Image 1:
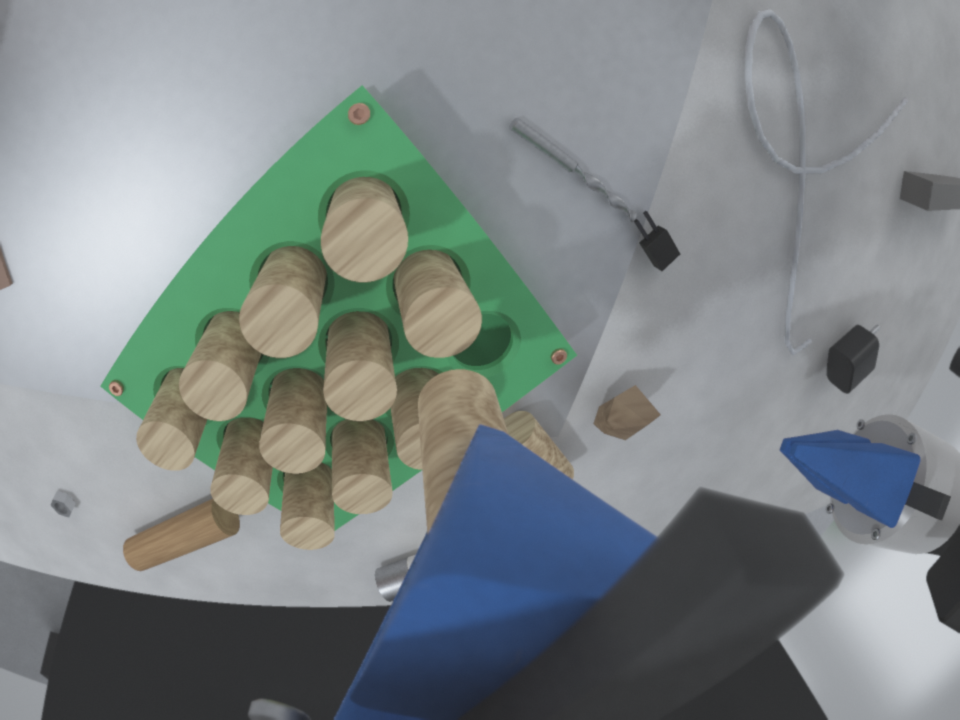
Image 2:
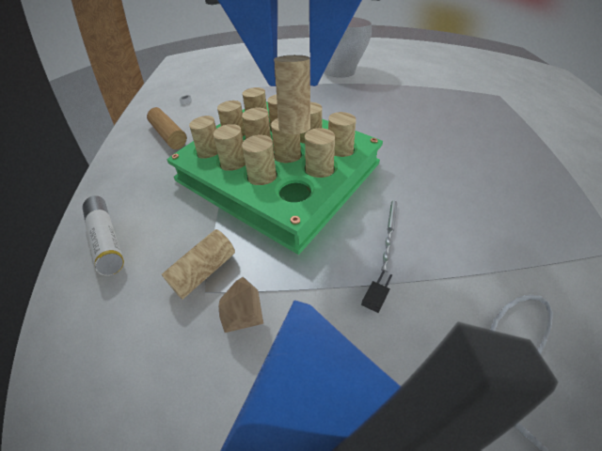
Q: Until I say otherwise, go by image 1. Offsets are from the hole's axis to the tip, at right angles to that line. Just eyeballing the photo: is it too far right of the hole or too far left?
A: It's too far left.
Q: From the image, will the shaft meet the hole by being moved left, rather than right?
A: No
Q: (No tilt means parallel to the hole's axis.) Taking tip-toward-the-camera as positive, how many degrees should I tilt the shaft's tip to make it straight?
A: 4 degrees
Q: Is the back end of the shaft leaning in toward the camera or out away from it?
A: toward
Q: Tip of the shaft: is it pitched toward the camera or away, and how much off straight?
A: Away, 4°
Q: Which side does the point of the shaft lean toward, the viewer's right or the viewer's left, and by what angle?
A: The viewer's right, 5°
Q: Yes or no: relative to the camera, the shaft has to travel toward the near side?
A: No
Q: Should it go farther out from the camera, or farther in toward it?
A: Farther out from the camera, 10.9 mm.
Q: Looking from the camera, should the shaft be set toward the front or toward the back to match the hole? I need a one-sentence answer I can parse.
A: It should be set toward the back.
